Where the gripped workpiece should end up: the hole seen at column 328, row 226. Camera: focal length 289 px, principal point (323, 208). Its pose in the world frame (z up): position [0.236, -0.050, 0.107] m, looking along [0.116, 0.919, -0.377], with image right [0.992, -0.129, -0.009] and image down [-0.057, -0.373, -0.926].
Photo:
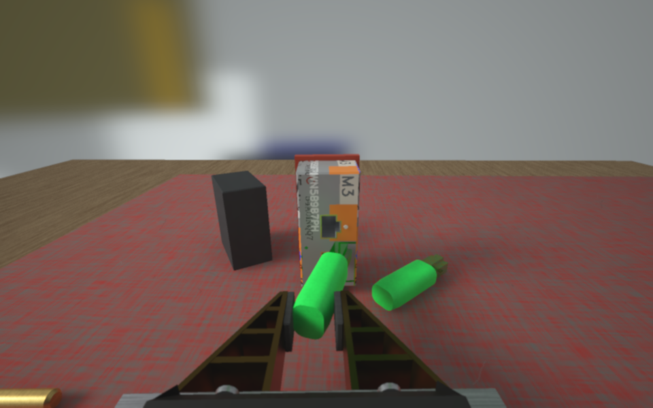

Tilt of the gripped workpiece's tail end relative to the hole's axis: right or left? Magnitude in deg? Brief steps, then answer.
Leading end at (341, 251)
50 mm back along its center line: (309, 318)
If it were straight, that would be at (350, 325)
The difference has a component of 40.4 px left
At about 2.81 px/mm, that's 40.4 / 2.81 = 14.4 mm
Its tail end leans asin(14.4 / 50) = 17° that way, so its leading end points right
Answer: 17° left
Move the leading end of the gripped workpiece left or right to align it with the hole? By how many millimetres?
5.2 mm left
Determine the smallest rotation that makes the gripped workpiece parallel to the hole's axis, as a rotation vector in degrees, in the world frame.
[1, 0, 17]
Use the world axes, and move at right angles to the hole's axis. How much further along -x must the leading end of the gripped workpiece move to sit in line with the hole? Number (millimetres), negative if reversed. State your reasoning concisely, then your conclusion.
Move right ≈ -5.2 mm, along [0.99, -0.12, 0.09]
Move farther from the camera ≈ -13.6 mm, along [0.09, -0.01, -1.00]
x: -5.2 × 0.99 + -13.6 × 0.09 = -6.4 mm
Answer: 6.4
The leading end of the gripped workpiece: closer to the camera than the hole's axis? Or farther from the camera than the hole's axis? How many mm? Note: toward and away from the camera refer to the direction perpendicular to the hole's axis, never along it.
13.6 mm farther
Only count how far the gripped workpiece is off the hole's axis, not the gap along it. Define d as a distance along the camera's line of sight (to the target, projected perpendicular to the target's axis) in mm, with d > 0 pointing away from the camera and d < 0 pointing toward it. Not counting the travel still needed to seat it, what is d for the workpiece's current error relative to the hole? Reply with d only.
13.6
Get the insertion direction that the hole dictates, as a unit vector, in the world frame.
[0.12, 0.99, 0.00]
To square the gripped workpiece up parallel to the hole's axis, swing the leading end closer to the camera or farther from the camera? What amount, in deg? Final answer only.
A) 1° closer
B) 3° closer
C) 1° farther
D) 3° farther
B
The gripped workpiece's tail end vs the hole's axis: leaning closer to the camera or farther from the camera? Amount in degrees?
3° closer
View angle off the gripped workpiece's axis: 32°
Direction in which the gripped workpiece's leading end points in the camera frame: [0.28, -0.34, 0.90]
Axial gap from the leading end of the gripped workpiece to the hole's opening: 2.6 mm
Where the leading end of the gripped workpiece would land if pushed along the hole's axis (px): (341, 249)
